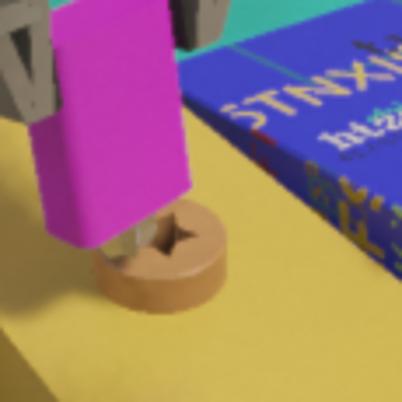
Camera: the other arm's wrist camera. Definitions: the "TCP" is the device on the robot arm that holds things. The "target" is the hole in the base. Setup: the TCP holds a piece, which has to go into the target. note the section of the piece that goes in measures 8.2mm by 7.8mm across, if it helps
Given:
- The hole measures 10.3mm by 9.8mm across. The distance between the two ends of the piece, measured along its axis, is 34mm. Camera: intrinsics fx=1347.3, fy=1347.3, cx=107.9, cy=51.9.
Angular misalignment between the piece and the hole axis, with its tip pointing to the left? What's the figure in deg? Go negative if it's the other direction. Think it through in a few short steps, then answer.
Tip at (126, 246)
30 mm back along its center line: (93, 40)
If it were straight, that would be at (118, 48)
The difference has a component of 25.7 px to the left
At about 8.22 px/mm, that's 25.7 / 8.22 = 3.1 mm
Its tail end leans asin(3.1 / 30) = 6° that way, so its tip points to the right
Answer: -6
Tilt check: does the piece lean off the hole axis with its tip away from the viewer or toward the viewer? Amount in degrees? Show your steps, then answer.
If it were straight, the piece would be seen about 52° from end-on
It's seen about 58° from end-on
Its tail end leans 58 - 52 = 6° away from the viewer, so its tip points toward the viewer
Answer: Toward, 6°
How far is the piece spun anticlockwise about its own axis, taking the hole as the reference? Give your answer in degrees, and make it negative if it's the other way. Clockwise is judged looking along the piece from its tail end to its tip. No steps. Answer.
12
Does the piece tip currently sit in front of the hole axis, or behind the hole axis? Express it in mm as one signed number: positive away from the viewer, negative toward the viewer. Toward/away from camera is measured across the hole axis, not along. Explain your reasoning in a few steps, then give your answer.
Tip at (126, 246), hole at (159, 233)
Gap along the axis ≈ 1.9 mm
Pushed straight in, it lands at (127, 258)
Its miss has a component of 23.2 px toward the viewer
Scale that way ≈ 4.64 px/mm
Offset = 23.2 / 4.64 = 5.0 mm
Answer: -5.0
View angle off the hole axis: 53°
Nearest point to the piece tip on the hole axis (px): (159, 222)
